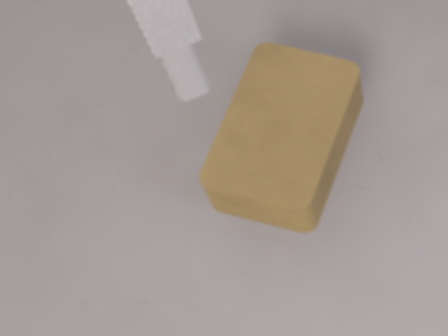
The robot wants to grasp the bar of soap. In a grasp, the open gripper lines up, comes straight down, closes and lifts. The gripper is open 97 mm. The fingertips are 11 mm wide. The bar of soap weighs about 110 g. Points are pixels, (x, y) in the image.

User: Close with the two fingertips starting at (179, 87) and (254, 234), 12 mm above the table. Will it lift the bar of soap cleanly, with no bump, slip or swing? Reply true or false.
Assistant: false
